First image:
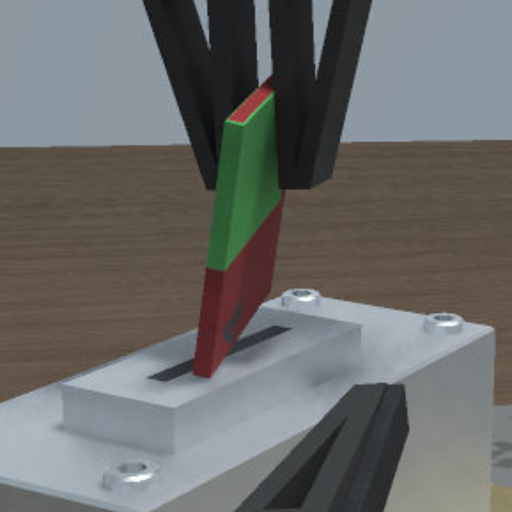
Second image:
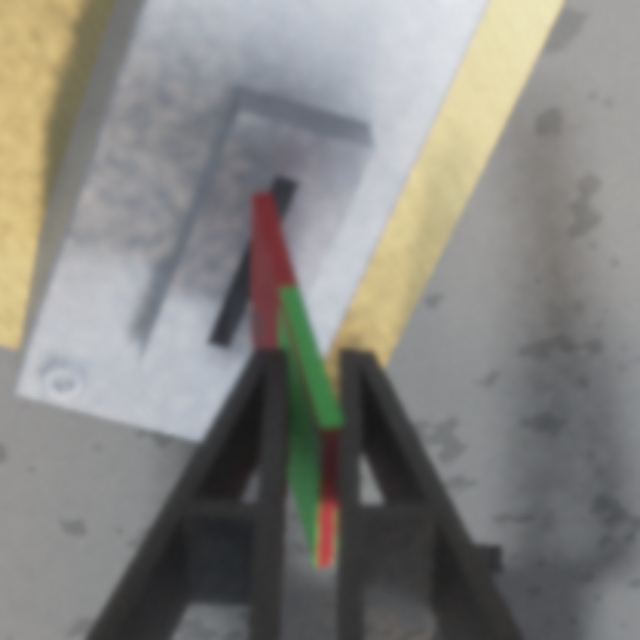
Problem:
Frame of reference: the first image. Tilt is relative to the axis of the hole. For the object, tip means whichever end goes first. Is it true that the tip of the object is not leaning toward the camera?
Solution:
Yes

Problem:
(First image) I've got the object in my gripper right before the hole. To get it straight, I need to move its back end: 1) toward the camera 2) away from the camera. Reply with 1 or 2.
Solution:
2

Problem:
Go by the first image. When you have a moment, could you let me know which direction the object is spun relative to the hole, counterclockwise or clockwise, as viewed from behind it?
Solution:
Counterclockwise

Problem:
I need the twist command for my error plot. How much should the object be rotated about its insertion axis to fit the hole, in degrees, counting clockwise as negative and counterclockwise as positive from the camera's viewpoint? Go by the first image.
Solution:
-20°

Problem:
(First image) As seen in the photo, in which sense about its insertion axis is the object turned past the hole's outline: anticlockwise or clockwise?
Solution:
anticlockwise

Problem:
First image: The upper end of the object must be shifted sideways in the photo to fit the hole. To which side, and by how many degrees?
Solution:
Left, 7°

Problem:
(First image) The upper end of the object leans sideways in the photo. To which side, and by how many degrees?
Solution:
Right, 7°

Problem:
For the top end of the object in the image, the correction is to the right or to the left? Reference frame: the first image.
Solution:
left

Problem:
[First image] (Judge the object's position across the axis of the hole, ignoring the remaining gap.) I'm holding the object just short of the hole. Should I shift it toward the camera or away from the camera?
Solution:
I should shift it toward the camera.

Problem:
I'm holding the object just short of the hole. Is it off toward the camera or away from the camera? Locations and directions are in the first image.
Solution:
It's off away from the camera.

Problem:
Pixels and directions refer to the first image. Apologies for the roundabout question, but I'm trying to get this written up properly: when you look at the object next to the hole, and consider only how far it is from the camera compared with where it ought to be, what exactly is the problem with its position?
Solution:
It's too far from the camera

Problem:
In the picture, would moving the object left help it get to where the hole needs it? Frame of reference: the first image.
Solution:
Yes

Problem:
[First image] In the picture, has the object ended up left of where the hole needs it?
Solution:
No
